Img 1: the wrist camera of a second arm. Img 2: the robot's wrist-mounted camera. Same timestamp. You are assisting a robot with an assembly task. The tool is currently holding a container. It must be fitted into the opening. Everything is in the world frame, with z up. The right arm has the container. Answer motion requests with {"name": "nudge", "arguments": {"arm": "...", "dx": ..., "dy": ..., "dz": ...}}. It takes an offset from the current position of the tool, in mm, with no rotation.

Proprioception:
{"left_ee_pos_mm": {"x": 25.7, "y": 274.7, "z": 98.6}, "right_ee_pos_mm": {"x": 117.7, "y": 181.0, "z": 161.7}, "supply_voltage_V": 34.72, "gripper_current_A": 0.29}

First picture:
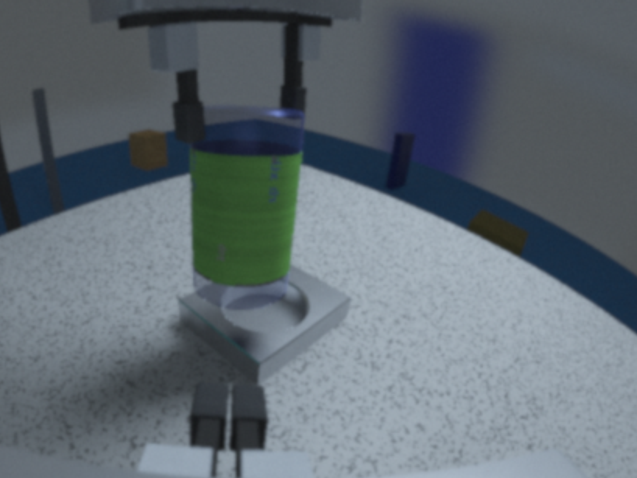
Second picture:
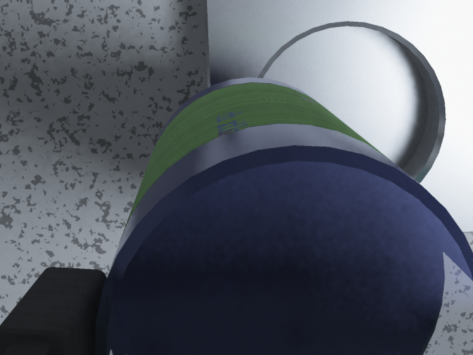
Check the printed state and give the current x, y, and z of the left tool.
{"x": 25.7, "y": 274.7, "z": 98.6}
